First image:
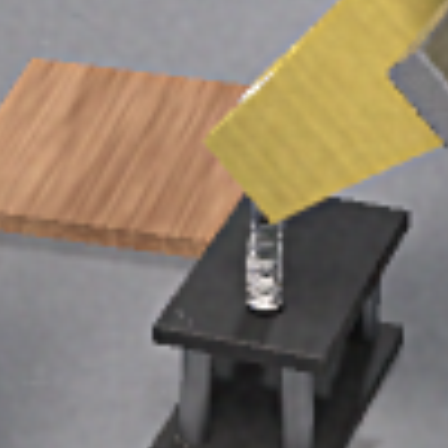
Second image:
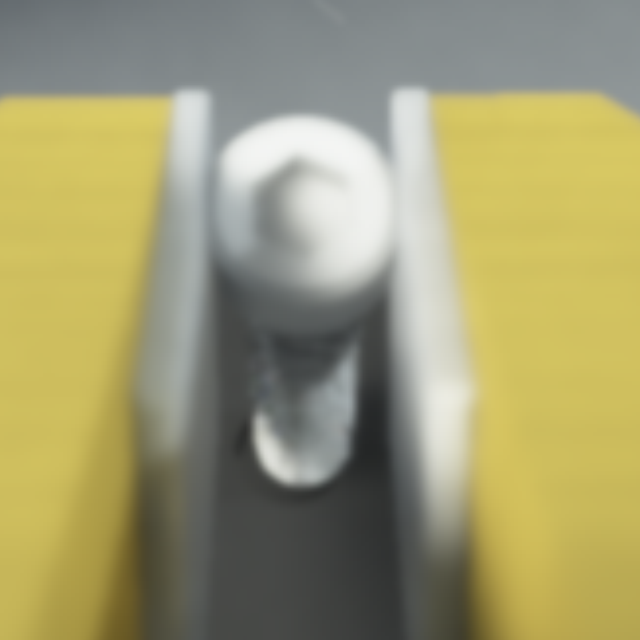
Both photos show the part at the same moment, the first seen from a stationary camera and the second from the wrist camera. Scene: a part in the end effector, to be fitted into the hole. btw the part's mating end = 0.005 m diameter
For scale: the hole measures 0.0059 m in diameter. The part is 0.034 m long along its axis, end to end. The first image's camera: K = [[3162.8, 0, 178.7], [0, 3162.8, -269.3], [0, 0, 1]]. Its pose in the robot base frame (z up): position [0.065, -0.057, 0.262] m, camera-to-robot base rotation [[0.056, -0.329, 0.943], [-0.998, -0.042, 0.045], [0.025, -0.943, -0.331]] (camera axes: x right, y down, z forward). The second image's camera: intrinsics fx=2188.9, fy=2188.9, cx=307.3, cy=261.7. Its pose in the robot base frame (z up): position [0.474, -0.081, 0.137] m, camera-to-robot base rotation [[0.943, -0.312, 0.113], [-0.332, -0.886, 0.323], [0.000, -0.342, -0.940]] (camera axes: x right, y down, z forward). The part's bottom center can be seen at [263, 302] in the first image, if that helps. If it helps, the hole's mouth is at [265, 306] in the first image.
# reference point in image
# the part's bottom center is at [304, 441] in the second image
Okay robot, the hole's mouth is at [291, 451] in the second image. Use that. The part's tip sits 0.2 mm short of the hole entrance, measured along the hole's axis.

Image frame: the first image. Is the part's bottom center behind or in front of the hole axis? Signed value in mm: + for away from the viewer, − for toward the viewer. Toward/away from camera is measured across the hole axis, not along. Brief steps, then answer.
The first image: bottom at [263, 302], hole at [265, 306]
The second image: bottom at [304, 441], hole at [291, 451]
Let g be the gap along the axis, d the offset away from the first image's camera, and s the offset to the right in the first image
s ≈ -0.2 mm
In the first image it looks 0.5 mm out along the axis: 0.87 g + 0.49 d = 0.5
In the second image it looks 0.7 mm across the axis (right is positive): 0.95 d + 0.31 s = 0.7
Solving: g = 0.1 mm, d = 0.8 mm
=> +0.8
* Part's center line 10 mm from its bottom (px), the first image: [266, 243]
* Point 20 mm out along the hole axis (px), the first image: [269, 186]
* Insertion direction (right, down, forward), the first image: [-0.03, 0.94, 0.33]
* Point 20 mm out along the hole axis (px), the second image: [287, 334]
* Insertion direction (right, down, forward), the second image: [0.00, 0.34, 0.94]
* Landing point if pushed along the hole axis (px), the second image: [304, 442]
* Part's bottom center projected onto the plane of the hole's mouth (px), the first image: [263, 303]
